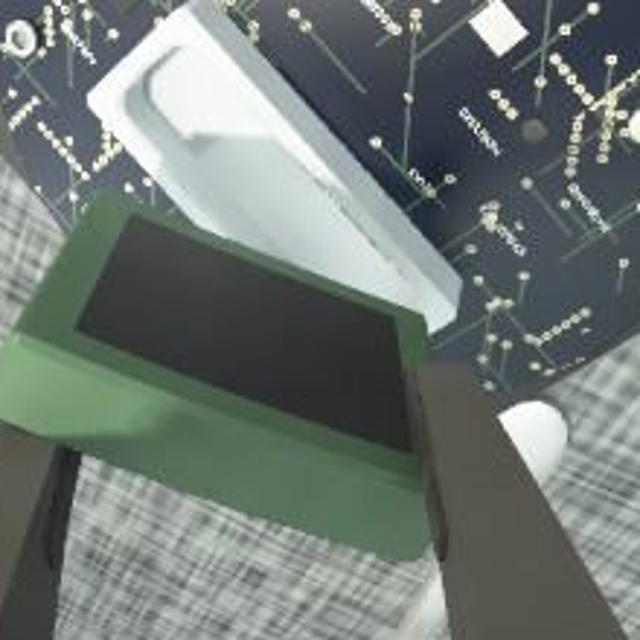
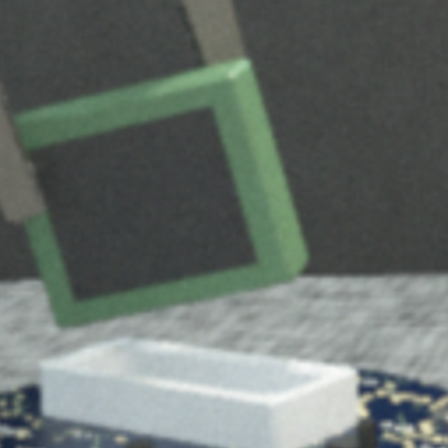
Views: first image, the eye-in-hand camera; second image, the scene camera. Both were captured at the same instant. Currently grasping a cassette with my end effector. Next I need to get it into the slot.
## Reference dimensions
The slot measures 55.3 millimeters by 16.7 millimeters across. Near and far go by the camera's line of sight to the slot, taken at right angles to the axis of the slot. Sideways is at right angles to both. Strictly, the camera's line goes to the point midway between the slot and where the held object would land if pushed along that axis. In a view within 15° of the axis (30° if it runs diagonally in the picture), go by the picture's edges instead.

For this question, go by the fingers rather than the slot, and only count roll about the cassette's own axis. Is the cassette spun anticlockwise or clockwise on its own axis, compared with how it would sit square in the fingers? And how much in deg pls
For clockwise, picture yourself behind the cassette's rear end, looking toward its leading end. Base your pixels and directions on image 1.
Clockwise, 25 deg
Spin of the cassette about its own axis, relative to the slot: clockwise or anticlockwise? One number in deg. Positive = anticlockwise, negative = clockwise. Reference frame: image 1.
24
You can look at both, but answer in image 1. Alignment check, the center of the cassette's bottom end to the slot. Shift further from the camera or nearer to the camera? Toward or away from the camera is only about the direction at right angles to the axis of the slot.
Nearer
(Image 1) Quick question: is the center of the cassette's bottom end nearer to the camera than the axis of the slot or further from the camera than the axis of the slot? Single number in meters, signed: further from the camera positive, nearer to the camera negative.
0.005
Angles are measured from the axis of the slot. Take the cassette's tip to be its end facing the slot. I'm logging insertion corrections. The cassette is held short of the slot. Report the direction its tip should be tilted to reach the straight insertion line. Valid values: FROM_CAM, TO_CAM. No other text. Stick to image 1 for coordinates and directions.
TO_CAM
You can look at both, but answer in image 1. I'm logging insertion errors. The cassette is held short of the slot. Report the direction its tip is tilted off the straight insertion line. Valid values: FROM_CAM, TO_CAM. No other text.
FROM_CAM
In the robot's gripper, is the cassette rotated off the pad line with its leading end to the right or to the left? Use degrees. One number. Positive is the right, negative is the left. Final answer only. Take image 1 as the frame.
3
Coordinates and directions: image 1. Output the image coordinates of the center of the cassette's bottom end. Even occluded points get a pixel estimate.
(251,285)
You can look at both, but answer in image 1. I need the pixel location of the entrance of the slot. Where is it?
(269,208)
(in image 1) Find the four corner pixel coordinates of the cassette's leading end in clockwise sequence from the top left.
(102,190), (421,316), (391,369), (81,248)
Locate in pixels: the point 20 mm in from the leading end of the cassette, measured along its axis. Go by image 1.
(239,360)
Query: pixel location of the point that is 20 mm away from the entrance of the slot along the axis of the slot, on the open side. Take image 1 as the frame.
(227,275)
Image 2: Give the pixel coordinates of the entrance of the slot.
(192,367)
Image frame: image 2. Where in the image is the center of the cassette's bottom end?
(182,297)
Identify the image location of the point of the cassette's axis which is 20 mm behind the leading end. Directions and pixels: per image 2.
(152,198)
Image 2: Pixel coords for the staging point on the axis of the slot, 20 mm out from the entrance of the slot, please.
(185,260)
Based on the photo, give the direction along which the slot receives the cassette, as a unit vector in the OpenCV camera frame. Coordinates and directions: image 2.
[0.07, 1.00, -0.04]
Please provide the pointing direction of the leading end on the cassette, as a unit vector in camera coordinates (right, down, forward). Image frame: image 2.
[0.28, 0.96, 0.06]
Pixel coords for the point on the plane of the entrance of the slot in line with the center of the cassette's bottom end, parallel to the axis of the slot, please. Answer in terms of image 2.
(187,360)
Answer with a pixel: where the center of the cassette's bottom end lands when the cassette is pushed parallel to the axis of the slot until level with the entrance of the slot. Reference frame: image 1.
(274,245)
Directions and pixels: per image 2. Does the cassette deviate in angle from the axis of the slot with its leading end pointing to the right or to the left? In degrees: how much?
Right, 13 deg
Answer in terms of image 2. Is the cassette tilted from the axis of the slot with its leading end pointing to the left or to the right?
Right
